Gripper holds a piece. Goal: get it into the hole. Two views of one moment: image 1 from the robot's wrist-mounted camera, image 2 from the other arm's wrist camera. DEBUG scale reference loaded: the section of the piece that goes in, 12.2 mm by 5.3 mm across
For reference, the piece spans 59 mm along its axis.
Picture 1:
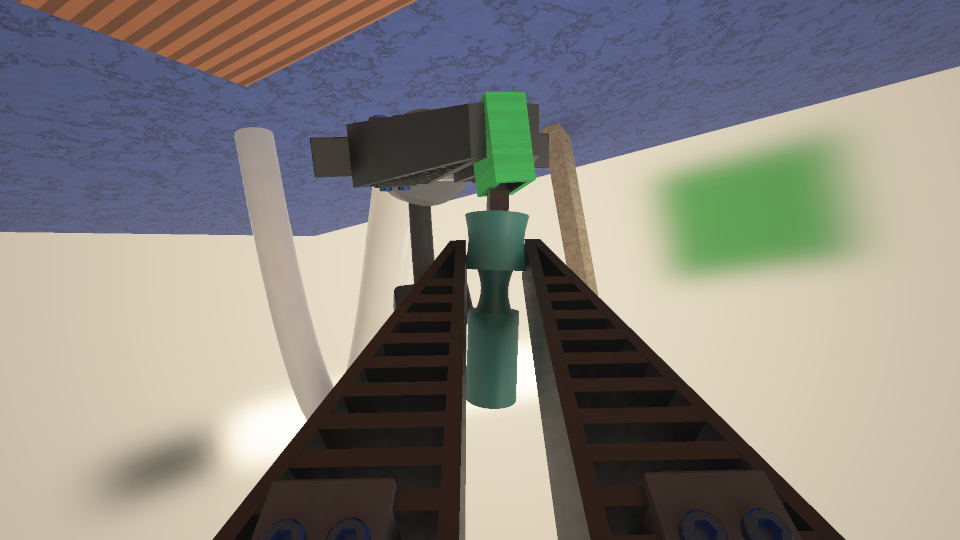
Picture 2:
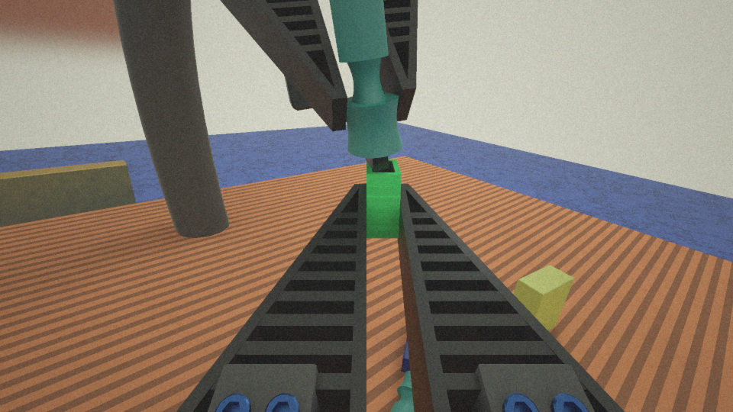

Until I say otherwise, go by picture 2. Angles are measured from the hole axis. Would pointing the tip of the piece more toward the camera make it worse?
No
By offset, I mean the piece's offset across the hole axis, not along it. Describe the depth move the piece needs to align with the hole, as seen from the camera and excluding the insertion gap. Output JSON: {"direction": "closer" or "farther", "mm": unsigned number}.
{"direction": "farther", "mm": 1.0}
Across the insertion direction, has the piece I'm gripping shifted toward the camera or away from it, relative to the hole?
It has shifted toward the camera.
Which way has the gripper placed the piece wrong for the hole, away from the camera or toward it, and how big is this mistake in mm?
Toward the camera, 1.0 mm.
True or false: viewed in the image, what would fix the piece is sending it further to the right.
True
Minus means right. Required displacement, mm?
-2.0 mm
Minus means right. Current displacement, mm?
2.0 mm
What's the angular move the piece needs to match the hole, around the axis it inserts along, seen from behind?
13 degrees clockwise
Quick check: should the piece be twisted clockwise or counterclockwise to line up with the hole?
clockwise
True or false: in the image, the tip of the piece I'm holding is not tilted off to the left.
True
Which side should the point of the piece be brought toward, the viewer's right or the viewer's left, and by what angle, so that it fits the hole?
The viewer's left, 8°
